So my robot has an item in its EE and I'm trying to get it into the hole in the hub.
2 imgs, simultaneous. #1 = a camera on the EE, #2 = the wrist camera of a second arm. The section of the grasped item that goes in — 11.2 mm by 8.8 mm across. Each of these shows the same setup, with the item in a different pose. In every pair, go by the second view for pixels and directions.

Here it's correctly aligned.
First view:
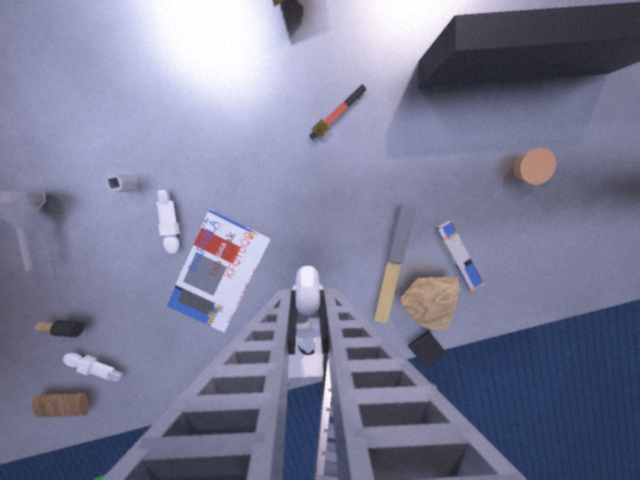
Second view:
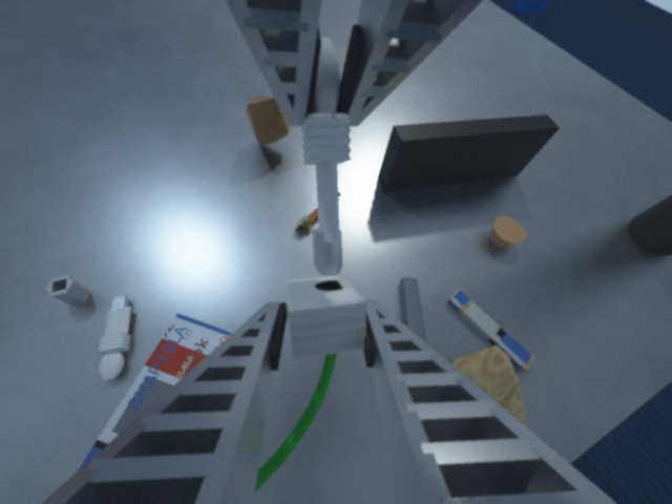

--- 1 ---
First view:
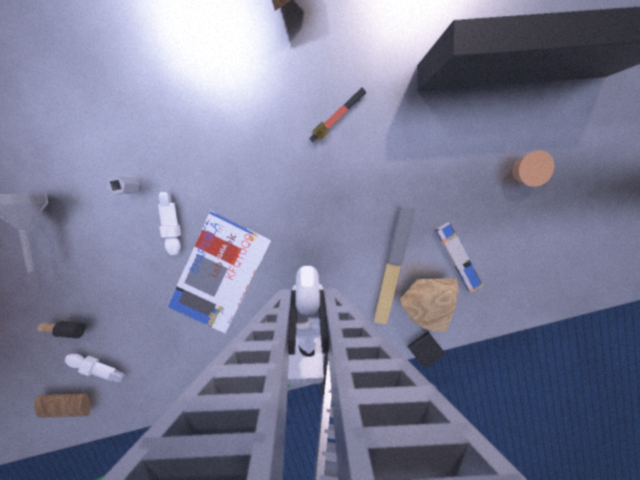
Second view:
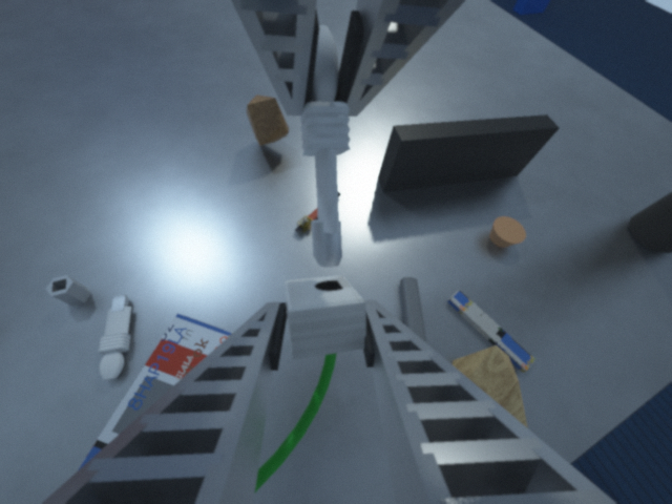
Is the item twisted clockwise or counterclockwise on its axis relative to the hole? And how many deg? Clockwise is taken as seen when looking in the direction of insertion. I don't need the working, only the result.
0°
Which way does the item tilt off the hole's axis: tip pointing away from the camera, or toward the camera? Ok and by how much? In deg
0°
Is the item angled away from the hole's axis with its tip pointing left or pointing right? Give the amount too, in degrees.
0°
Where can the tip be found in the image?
(330, 263)
